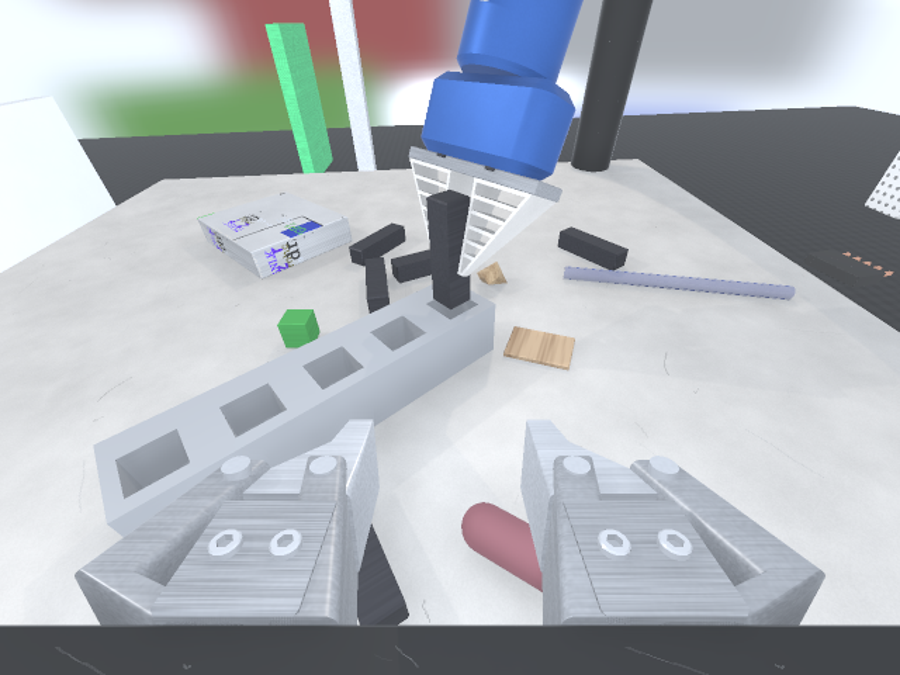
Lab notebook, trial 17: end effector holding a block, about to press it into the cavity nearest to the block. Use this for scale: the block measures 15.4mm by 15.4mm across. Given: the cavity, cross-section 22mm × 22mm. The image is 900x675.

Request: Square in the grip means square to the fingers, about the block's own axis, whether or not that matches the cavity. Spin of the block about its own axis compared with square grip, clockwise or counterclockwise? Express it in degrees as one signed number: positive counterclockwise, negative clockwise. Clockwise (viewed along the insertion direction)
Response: 0

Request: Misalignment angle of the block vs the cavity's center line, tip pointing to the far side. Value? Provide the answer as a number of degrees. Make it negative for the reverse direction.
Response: 0

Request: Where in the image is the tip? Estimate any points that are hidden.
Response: (451, 300)

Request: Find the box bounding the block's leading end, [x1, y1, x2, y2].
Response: [435, 291, 468, 309]

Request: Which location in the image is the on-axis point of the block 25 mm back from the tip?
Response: (450, 262)

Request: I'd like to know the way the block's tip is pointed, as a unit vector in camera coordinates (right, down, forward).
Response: [0.03, 0.77, 0.63]

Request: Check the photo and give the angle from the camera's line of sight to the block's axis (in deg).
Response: 56°

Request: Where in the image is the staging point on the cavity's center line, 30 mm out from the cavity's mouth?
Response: (450, 258)

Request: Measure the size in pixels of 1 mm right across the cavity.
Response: 1.7

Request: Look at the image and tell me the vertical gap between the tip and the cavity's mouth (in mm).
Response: 2.7 mm

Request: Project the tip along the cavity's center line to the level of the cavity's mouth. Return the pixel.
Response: (452, 304)

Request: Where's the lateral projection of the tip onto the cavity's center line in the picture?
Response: (451, 300)
